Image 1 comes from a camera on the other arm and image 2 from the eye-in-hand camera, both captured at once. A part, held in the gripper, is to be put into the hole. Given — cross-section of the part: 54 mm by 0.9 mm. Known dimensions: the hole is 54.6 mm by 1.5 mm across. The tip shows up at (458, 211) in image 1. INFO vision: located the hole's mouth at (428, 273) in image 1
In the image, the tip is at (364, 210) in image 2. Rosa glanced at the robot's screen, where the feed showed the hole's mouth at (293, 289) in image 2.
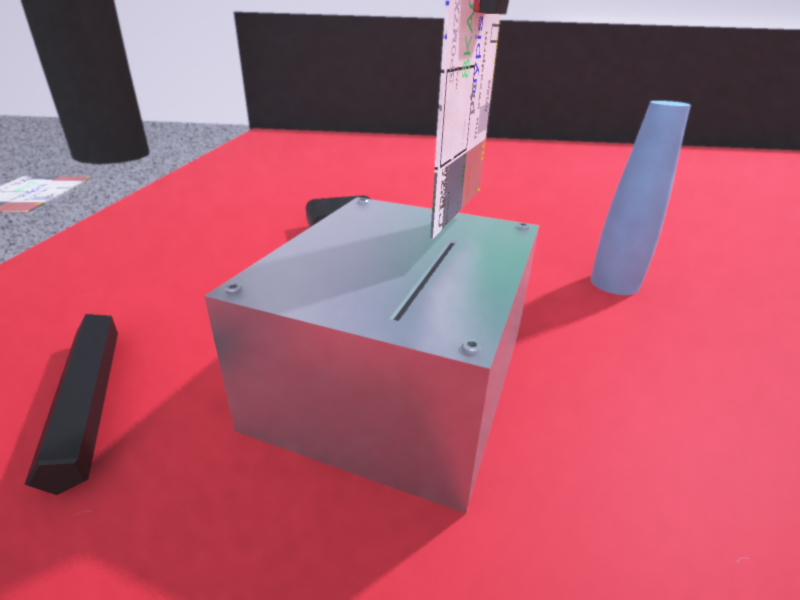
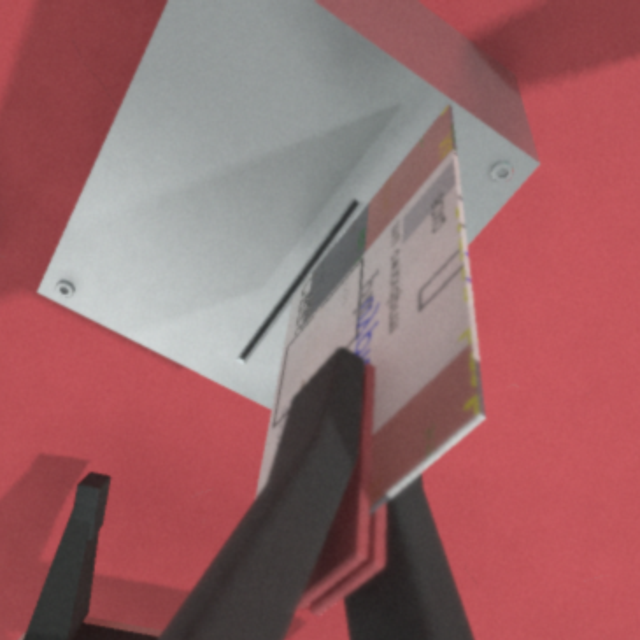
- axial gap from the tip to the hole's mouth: 9.5 mm
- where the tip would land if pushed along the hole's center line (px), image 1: (455, 237)

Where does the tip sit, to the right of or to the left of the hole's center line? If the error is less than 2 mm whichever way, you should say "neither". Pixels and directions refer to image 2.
right

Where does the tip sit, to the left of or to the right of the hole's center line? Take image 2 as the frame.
right
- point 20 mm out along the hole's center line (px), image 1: (432, 210)

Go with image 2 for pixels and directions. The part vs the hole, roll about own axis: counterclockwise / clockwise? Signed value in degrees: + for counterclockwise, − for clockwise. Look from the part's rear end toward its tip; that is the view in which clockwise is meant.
-2.2

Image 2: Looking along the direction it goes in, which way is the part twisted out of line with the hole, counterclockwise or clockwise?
It's twisted 2.2° clockwise out of line.
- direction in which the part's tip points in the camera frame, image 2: [0.06, -0.68, 0.73]
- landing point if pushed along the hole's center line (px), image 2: (366, 188)

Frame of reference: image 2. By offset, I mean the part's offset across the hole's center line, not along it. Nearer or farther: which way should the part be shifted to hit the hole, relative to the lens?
Farther
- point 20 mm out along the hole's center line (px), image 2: (284, 339)
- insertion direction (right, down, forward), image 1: [-0.03, 0.86, 0.51]
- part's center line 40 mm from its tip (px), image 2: (355, 324)

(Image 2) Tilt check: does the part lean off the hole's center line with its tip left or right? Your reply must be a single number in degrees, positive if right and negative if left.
0.0
